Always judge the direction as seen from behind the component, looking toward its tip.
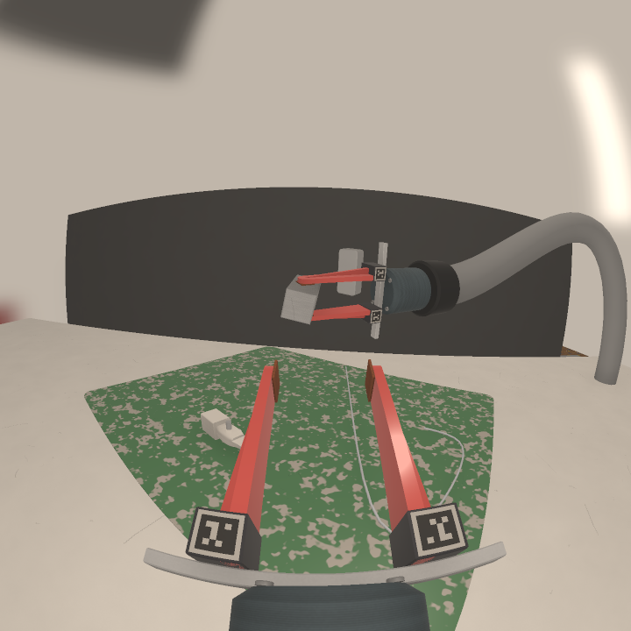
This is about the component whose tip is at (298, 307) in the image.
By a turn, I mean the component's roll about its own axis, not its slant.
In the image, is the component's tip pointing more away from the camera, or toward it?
toward

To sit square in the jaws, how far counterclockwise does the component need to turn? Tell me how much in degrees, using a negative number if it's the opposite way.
-11.1

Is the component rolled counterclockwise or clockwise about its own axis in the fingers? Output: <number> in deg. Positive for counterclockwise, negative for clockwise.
11.1
